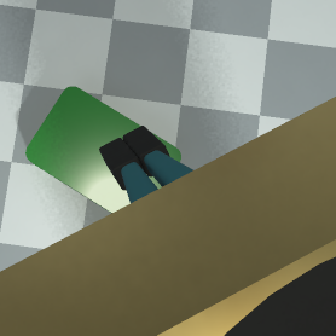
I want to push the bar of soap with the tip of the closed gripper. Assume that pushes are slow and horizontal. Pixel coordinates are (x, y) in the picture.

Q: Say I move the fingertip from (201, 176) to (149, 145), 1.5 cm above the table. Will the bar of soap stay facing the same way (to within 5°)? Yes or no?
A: No
